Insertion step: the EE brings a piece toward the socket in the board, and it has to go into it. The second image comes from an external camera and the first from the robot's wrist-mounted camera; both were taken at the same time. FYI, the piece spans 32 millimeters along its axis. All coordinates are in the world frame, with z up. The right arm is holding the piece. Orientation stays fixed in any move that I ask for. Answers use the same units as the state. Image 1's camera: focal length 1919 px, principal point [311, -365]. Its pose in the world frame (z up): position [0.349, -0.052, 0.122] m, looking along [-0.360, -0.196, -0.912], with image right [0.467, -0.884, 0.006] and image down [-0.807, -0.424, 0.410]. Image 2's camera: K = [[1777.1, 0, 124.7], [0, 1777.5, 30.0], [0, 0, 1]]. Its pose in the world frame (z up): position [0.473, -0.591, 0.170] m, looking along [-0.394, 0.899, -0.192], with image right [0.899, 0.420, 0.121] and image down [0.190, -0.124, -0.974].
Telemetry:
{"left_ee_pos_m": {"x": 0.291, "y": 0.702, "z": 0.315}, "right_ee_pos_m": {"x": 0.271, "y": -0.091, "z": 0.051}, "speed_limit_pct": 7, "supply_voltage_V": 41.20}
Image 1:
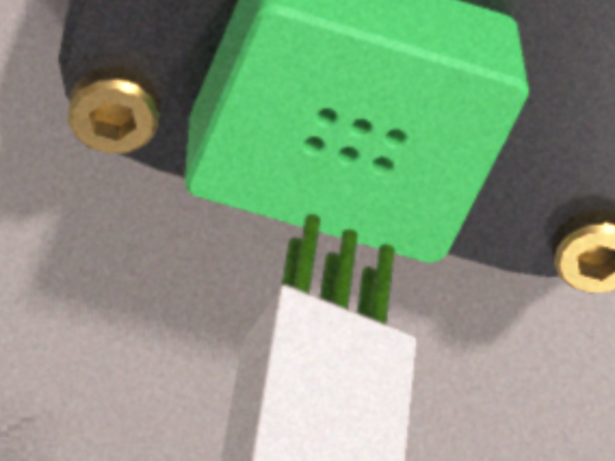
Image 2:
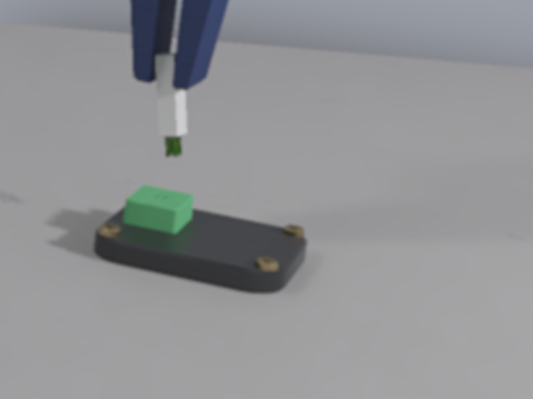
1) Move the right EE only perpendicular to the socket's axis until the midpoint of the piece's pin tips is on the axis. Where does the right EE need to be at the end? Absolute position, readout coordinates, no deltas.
{"x": 0.269, "y": -0.093, "z": 0.051}
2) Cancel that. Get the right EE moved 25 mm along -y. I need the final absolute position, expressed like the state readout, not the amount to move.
{"x": 0.271, "y": -0.116, "z": 0.051}
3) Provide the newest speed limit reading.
7%
